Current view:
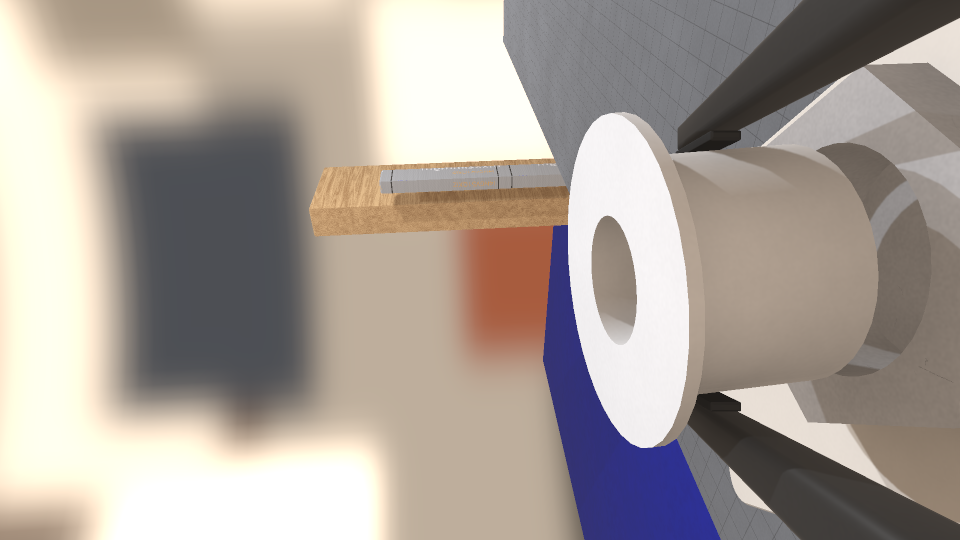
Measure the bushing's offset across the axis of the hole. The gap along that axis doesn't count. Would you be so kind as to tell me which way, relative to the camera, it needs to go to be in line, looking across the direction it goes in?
Away from the camera
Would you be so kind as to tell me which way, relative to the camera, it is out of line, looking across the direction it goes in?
Toward the camera
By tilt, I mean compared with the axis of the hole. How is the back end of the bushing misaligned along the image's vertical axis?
Tilted down
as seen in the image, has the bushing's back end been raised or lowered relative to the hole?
it's been lowered.
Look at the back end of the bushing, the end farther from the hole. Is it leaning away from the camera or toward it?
Toward it
